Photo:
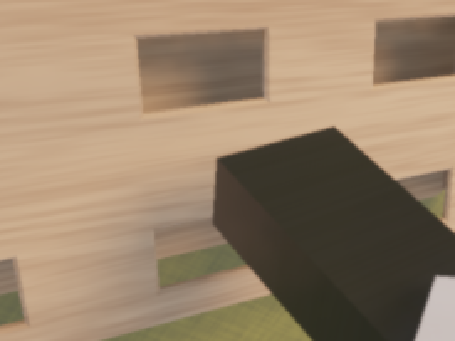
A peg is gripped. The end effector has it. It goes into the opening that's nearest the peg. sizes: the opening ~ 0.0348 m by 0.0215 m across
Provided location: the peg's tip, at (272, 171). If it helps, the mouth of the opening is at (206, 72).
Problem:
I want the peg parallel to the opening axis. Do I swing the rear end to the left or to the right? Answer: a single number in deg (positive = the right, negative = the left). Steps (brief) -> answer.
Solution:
Tip at (272, 171)
50 mm back along its center line: (393, 293)
If it were straight, that would be at (363, 267)
The difference has a component of 34.3 px to the right
At about 4.35 px/mm, that's 34.3 / 4.35 = 7.9 mm
Its rear end leans asin(7.9 / 50) = 9° that way, so its tip points to the left
Answer: -9
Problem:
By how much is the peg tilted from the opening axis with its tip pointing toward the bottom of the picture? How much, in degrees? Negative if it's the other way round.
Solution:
-14
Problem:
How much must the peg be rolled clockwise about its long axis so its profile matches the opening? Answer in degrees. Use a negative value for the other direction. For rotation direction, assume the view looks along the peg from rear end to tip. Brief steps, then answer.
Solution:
Across its tip, its midline runs from (215, 188) to (323, 156)
Matched to the opening, that would run from (215, 188) to (323, 156)
So it's rolled about 0°
Answer: 0
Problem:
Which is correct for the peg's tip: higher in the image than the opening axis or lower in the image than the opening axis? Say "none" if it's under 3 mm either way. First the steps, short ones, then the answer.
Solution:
Tip at (272, 171), opening at (206, 72)
Gap along the axis ≈ 34.5 mm
Pushed straight in, it lands at (227, 124)
Its miss has a component of 55.5 px toward the bottom of the picture
Scale that way ≈ 3.27 px/mm
Offset = 55.5 / 3.27 = 17.0 mm
Answer: Lower
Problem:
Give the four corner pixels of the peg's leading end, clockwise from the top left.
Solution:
(217, 157), (328, 127), (319, 183), (214, 217)
